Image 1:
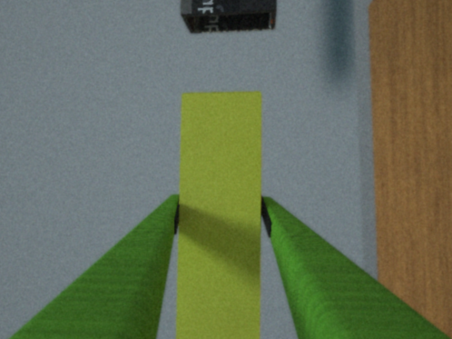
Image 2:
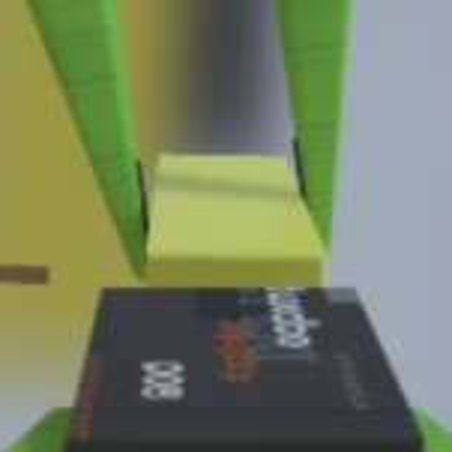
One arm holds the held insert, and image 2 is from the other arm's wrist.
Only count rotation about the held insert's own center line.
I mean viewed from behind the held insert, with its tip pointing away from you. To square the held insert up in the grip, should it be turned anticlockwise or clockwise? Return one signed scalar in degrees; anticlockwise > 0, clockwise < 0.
-9.4

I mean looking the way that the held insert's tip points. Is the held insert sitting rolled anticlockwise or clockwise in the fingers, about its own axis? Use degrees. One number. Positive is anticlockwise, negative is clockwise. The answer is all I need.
9.4

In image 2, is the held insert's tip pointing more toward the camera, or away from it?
Toward

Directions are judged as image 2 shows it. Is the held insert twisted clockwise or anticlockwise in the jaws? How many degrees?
9.4° clockwise

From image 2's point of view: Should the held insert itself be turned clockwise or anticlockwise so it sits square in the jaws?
Anticlockwise
